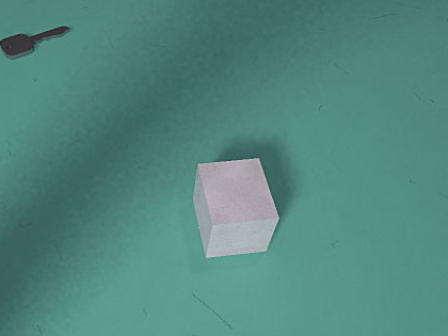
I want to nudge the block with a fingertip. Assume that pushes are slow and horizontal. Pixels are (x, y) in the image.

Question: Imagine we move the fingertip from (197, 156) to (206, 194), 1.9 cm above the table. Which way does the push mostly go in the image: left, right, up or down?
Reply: down

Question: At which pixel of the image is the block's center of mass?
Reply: (232, 208)

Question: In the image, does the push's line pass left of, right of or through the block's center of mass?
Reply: Left of it

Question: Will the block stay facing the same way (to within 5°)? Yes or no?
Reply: No
